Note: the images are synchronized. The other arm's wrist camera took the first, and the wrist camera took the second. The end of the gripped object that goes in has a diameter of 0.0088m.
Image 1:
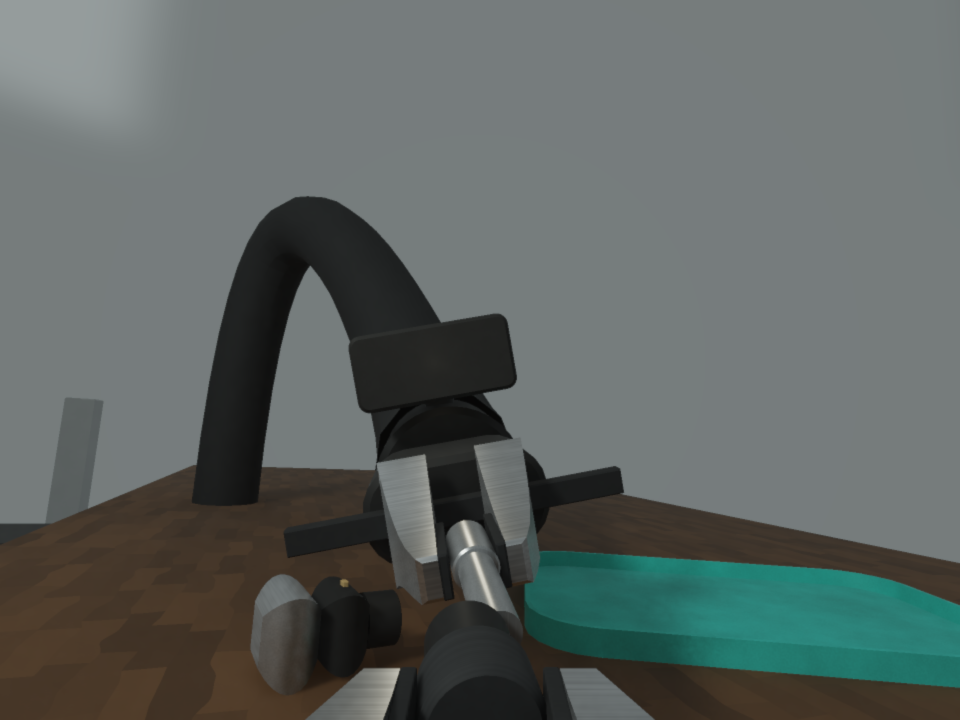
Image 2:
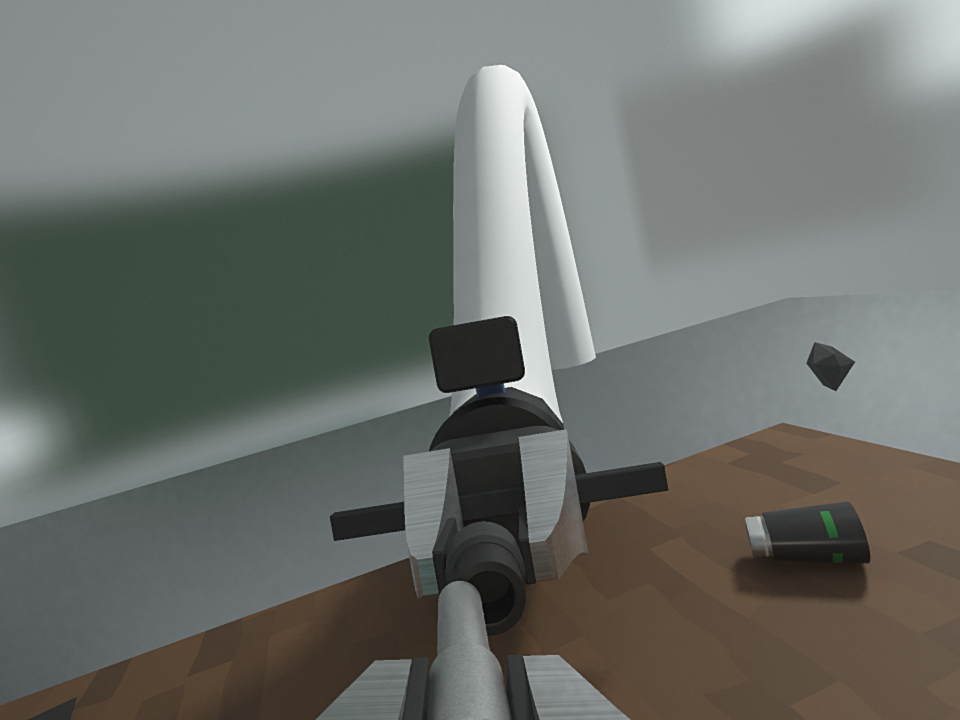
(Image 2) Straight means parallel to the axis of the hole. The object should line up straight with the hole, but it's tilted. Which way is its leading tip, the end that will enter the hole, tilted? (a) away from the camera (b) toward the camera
a

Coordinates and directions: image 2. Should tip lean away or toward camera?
toward
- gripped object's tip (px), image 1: [499, 634]
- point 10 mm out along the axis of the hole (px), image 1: [462, 617]
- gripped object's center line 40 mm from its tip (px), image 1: [470, 551]
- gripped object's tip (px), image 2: [459, 602]
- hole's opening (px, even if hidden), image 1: [467, 643]
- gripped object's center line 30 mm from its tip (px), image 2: [465, 684]
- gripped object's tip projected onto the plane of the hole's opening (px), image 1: [500, 637]

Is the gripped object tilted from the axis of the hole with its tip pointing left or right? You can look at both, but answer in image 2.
left

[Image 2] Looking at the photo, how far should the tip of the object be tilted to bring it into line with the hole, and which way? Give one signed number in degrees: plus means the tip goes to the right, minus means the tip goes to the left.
2°
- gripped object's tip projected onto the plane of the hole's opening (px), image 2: [459, 600]
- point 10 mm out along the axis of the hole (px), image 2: [492, 621]
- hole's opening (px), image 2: [488, 598]

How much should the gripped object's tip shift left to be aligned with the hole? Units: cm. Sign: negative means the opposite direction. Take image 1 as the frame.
0.6

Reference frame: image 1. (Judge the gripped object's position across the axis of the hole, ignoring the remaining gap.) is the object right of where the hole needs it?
yes

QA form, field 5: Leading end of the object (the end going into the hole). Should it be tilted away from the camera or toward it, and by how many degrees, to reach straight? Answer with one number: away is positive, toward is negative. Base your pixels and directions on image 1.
-2°
